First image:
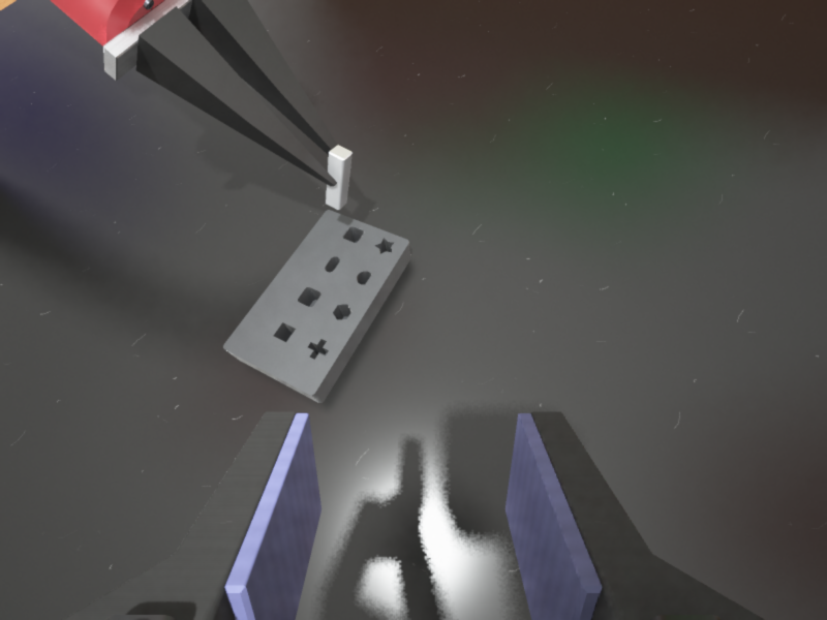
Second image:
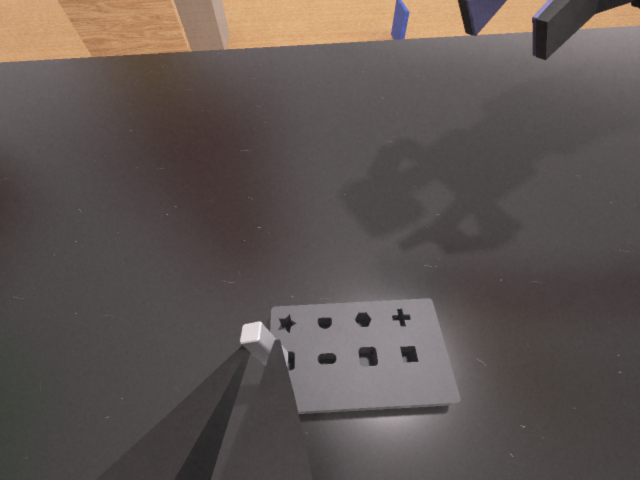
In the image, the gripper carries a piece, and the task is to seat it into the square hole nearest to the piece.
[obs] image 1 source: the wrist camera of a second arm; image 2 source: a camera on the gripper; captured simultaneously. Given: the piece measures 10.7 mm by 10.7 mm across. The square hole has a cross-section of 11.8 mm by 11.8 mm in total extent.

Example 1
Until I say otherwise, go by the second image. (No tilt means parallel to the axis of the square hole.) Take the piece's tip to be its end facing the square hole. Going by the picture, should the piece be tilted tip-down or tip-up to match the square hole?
tip-up
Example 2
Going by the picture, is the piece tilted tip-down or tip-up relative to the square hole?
tip-down
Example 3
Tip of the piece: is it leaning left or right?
Right.
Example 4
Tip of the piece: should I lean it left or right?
Left.
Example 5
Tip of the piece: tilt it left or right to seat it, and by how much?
Left by 16°
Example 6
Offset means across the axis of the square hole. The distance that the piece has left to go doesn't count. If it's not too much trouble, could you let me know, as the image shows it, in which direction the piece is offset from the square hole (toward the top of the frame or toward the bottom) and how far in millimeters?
Toward the bottom of the frame, 6 mm
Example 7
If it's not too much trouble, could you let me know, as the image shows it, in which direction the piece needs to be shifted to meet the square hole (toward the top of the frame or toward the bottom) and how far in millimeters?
Toward the top of the frame, 6 mm
